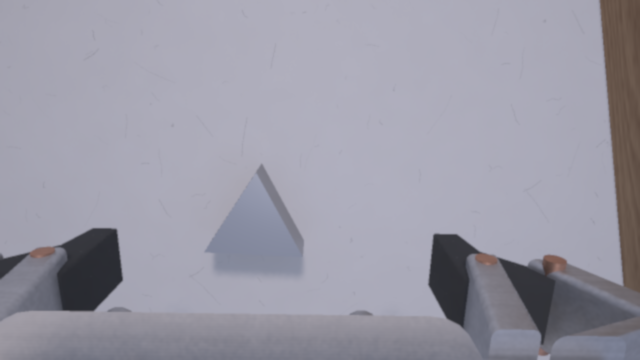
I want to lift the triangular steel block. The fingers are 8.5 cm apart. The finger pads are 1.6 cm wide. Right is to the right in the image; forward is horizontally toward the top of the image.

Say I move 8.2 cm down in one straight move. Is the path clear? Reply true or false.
false
